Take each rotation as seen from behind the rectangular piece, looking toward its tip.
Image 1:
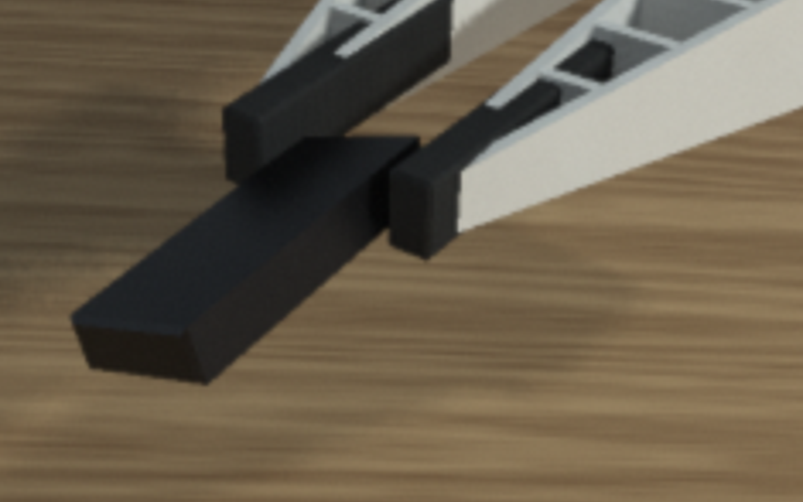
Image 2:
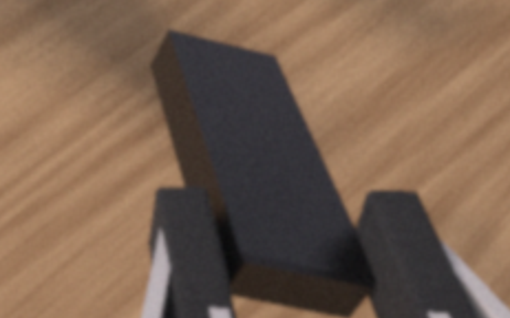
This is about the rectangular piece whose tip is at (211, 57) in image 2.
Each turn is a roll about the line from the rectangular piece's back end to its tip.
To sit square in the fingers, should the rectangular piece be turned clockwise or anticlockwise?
Anticlockwise
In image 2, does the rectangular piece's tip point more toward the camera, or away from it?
Away
